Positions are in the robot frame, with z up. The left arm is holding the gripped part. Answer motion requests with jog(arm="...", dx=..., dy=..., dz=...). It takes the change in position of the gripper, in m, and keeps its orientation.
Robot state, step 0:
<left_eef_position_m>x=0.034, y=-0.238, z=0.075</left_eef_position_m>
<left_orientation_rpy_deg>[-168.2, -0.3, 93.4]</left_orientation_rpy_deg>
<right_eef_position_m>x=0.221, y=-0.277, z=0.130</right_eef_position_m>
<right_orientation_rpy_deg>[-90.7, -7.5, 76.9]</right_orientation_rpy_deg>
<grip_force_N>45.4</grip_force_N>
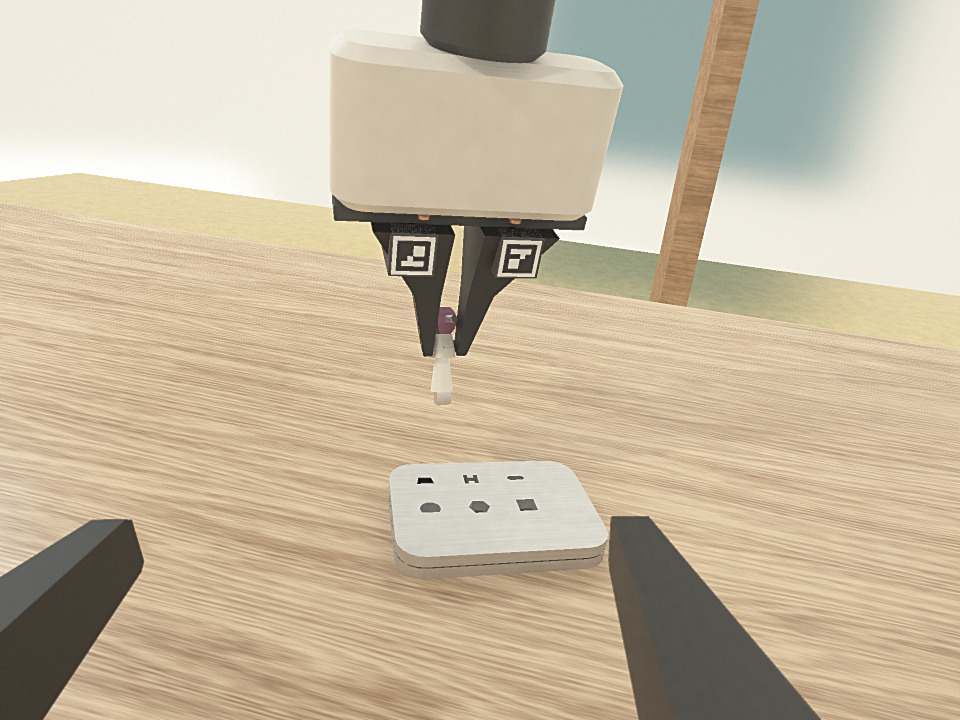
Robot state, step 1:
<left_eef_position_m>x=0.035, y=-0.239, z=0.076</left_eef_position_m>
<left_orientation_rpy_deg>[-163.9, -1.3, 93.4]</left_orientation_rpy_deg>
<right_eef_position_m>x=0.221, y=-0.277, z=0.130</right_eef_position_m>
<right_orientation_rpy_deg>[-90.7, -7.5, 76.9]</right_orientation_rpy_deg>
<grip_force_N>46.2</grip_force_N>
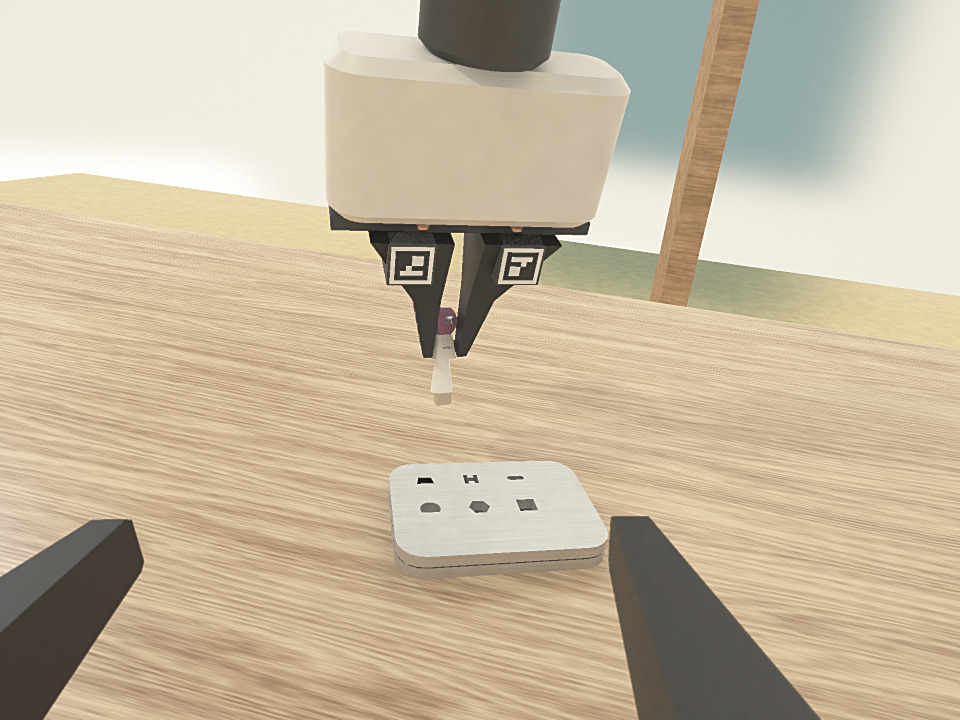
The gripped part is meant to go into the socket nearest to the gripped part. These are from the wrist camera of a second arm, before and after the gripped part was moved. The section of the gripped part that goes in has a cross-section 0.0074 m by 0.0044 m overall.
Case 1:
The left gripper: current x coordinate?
0.035 m
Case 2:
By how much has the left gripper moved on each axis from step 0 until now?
x=0.001, y=-0.001, z=0.001
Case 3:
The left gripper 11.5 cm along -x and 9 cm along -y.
jog(arm="left", dx=-0.115, dy=-0.090, dz=0.000)
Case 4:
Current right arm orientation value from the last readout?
[-90.7, -7.5, 76.9]
